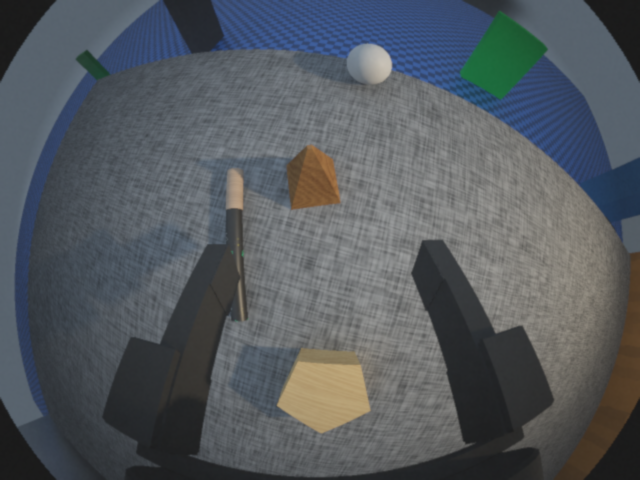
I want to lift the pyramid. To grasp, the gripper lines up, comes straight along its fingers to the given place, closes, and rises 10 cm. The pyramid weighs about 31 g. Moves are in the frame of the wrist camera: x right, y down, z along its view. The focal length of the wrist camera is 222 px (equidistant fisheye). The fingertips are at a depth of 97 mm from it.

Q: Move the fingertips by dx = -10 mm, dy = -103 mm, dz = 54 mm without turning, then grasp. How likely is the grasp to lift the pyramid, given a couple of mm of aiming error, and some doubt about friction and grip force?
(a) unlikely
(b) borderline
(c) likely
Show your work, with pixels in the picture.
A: Open fingertips: (257, 120) and (365, 117)
Their height above the table: 59 mm
Way in: clear.
Between the pads: nothing. They close 6 mm to the side of it.
Answer: a

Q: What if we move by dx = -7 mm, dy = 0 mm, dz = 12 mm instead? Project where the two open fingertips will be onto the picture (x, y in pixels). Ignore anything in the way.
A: (231, 258) and (393, 256)

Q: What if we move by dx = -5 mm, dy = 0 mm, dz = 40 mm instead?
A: (250, 255) and (382, 252)

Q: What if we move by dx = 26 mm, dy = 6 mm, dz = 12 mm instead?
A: (293, 271) and (446, 265)

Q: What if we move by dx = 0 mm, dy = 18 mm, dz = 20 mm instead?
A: (249, 289) and (400, 286)

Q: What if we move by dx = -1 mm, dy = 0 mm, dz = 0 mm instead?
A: (232, 261) and (413, 257)

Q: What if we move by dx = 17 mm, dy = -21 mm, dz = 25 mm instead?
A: (279, 219) and (423, 217)

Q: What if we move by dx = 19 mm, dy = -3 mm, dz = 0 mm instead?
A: (274, 254) and (449, 249)

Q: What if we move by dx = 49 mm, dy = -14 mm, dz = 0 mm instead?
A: (341, 230) and (490, 229)
